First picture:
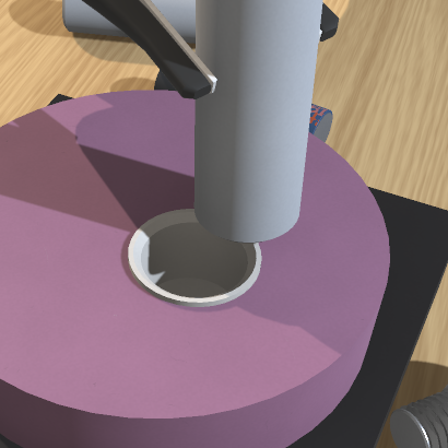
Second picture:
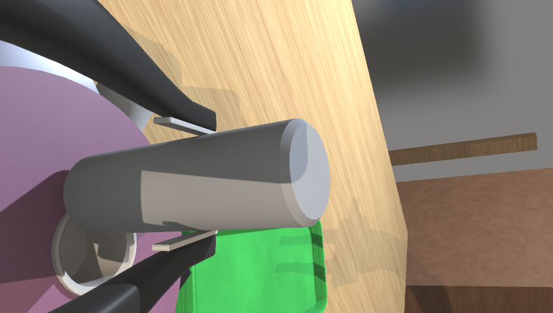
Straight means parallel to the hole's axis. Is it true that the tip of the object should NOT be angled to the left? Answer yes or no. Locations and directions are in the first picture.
no
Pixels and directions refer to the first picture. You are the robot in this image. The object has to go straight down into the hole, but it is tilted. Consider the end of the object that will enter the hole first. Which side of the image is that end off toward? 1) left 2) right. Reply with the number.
2
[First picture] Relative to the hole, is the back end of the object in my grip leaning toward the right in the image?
No
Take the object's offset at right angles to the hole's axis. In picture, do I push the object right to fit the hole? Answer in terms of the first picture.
No
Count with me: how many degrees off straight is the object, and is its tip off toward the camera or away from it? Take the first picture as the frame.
3 degrees, toward the camera.
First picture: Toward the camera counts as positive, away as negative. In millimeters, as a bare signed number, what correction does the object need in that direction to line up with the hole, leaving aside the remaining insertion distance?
13.7
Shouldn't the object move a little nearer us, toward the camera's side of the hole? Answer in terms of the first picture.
Yes
